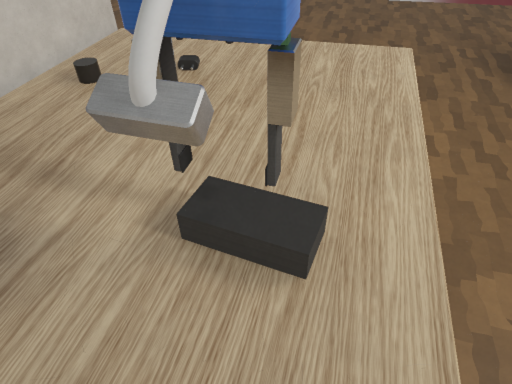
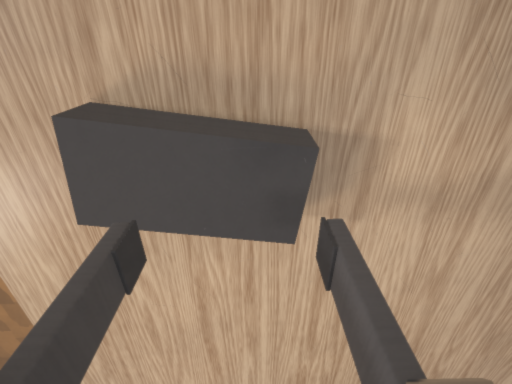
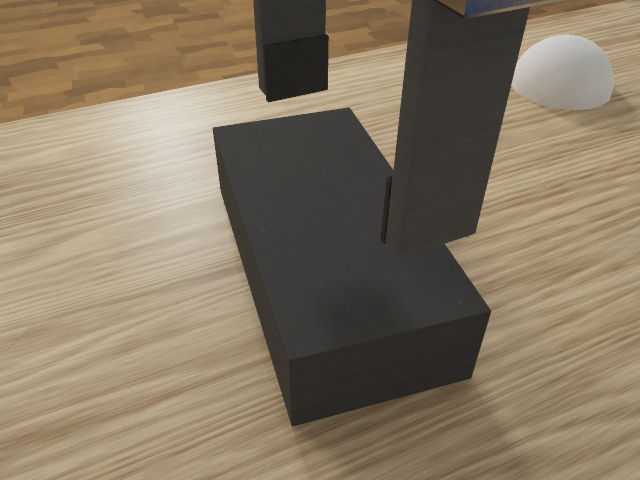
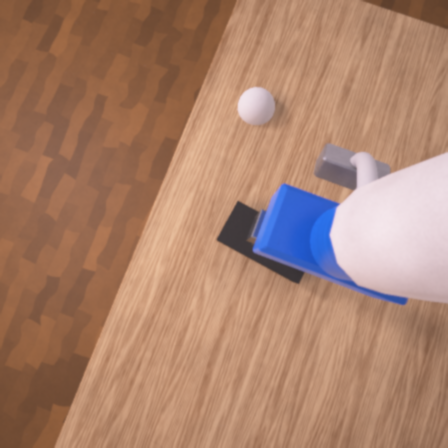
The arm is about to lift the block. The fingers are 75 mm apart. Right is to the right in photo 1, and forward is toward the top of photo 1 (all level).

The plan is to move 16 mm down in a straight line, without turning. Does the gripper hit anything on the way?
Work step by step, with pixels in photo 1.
Path of the gripper's tip: (227, 172) to (228, 186)
Height above the table: 71 mm to 55 mm
Nothing is in the way.
Answer: No.
